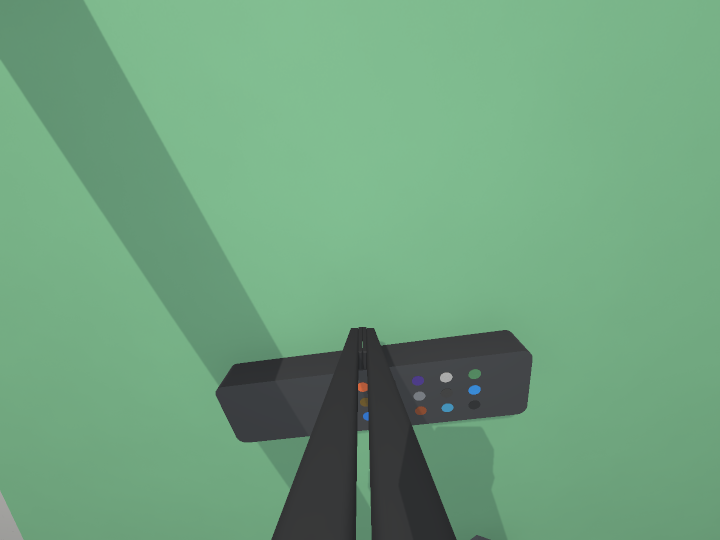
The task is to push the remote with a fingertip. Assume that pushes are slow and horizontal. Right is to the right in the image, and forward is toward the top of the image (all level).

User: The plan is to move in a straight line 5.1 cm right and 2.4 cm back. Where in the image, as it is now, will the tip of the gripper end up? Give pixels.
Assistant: (449, 369)

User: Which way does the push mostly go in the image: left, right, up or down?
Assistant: right

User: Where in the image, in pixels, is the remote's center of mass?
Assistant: (371, 388)

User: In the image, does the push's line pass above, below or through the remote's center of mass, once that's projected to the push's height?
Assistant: Above it

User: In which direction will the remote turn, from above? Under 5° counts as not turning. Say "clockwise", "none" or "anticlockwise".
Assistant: clockwise
